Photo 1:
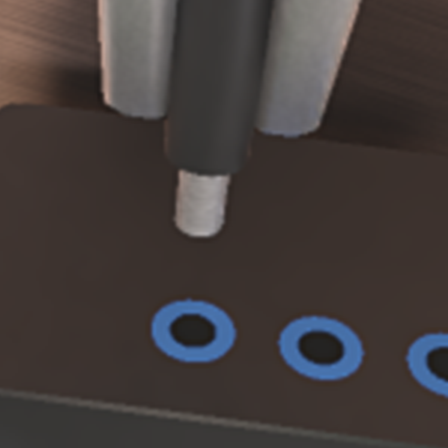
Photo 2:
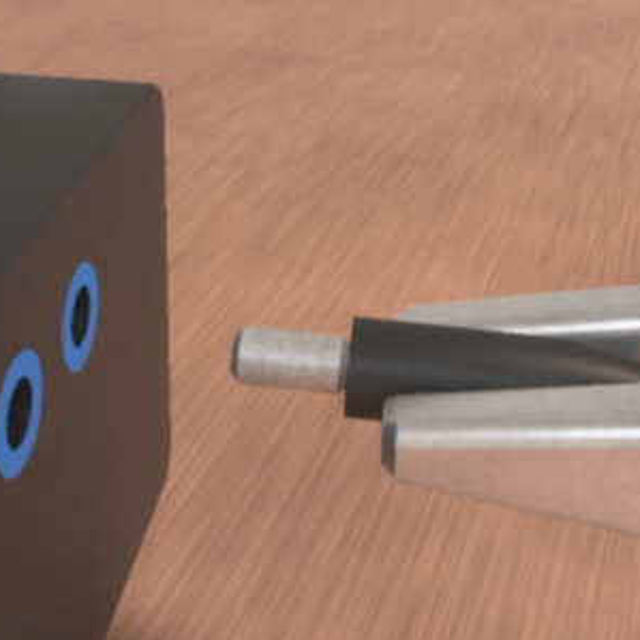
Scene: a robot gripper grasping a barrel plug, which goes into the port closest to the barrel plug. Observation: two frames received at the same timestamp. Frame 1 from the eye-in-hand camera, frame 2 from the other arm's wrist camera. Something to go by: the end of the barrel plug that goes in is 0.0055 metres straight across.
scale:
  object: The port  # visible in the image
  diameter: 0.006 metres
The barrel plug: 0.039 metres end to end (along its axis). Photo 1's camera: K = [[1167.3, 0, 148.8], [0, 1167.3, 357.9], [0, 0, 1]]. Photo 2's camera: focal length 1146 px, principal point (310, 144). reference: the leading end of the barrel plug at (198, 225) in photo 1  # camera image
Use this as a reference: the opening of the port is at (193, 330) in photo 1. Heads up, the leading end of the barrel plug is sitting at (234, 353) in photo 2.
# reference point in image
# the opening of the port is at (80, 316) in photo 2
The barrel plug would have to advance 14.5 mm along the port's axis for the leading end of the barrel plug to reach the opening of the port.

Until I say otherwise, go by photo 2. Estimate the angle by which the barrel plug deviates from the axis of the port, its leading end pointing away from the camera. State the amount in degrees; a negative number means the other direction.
-1
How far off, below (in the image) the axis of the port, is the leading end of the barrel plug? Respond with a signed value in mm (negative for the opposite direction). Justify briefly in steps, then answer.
Leading end at (234, 353), port at (80, 316)
Gap along the axis ≈ 14.5 mm
Pushed straight in, it lands at (85, 340)
Its miss has a component of 23.2 px down in the image
Scale that way ≈ 10.6 px/mm
Offset = 23.2 / 10.6 = 2.2 mm
Answer: 2.2
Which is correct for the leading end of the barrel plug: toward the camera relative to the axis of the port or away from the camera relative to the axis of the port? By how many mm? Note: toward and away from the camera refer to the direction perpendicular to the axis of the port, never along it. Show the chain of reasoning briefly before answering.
Photo 2: leading end at (234, 353), port at (80, 316)
Photo 1: leading end at (198, 225), port at (193, 330)
Let g be the gap along the axis, d the offset away from photo 2's camera, and s the offset downward in photo 2
s ≈ 2.2 mm
In photo 2 it looks 14.7 mm out along the axis: 0.96 g + 0.29 d = 14.7
In photo 1 it looks -1.2 mm across the axis (right is positive): -0.86 d + 0.51 s = -1.2
Solving: g = 14.5 mm, d = 2.7 mm
Answer: Away, 2.7 mm
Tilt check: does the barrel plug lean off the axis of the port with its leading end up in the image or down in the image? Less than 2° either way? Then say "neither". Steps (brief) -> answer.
Leading end at (234, 353)
20 mm back along its center line: (444, 376)
If it were straight, that would be at (445, 373)
The difference has a component of 3.7 px down in the image
At about 10.87 px/mm, that's 3.7 / 10.87 = 0.3 mm
Its tail end leans asin(0.3 / 20) = 1° that way, so its leading end points up in the image
Answer: neither
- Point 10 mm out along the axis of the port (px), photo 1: (201, 273)
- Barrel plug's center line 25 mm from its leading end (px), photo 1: (220, 38)
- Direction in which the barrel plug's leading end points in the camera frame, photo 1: [-0.06, 0.68, 0.73]
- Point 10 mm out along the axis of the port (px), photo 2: (184, 325)
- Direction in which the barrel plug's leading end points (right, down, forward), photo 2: [-0.99, -0.09, 0.09]
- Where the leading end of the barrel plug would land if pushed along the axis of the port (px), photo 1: (186, 311)
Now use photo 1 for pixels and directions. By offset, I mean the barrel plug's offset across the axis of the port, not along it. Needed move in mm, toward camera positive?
3.2 mm
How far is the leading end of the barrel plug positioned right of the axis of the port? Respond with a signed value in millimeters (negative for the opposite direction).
-1.1
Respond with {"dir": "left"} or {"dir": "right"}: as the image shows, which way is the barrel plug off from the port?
{"dir": "left"}
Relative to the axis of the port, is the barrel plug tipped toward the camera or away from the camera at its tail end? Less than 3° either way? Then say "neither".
neither
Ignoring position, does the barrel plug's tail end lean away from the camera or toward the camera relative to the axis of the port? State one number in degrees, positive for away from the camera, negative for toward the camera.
1
